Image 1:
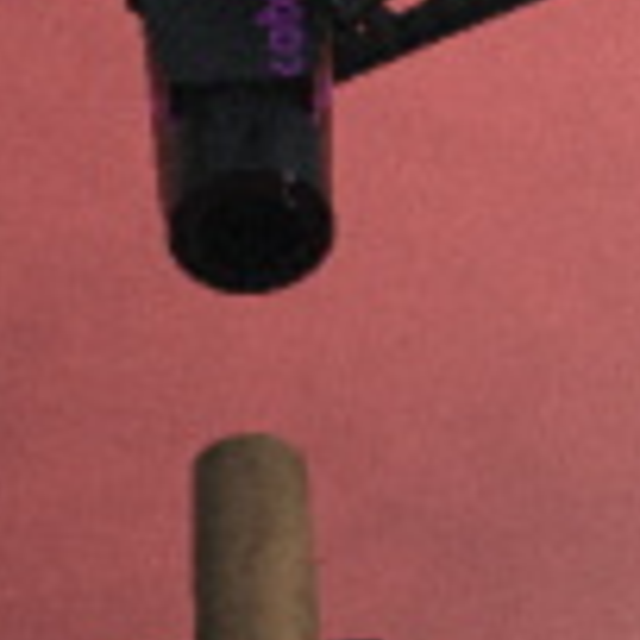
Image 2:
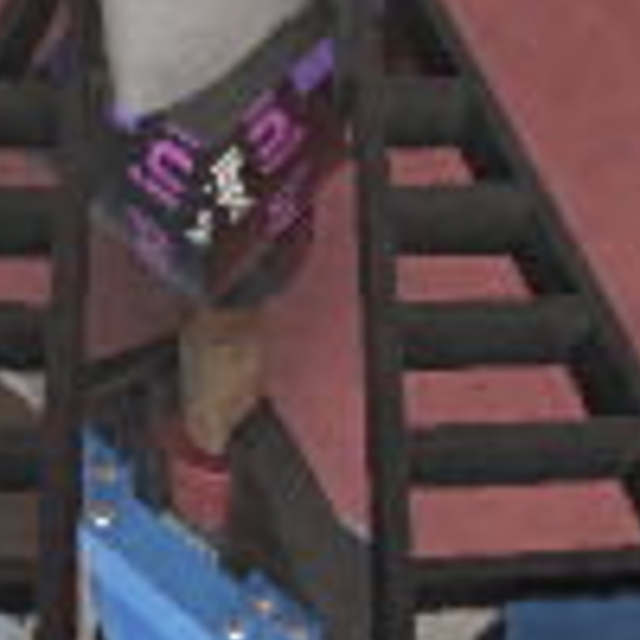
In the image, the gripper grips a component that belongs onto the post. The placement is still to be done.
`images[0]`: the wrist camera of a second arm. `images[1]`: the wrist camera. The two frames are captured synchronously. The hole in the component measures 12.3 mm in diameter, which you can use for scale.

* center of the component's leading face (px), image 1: [250, 234]
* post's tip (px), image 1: [248, 458]
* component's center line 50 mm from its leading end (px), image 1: [234, 10]
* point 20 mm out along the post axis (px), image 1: [241, 323]
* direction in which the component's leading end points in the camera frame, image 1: [0.05, 0.83, -0.55]
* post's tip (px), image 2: [222, 318]
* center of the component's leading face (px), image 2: [225, 229]
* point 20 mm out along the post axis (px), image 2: [223, 257]
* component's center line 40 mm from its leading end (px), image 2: [224, 40]
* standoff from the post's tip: 0.033 m
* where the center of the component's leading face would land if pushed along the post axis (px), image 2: [222, 335]
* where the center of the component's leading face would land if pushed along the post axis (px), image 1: [263, 445]

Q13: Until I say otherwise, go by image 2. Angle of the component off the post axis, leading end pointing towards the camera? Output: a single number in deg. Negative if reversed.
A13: 0

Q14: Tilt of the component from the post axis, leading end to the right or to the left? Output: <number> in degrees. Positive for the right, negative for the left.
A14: 1

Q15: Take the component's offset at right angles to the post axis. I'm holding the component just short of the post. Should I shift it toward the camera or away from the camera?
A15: I should shift it away from the camera.

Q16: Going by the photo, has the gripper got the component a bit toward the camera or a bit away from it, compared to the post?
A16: A bit toward the camera, 2 mm.
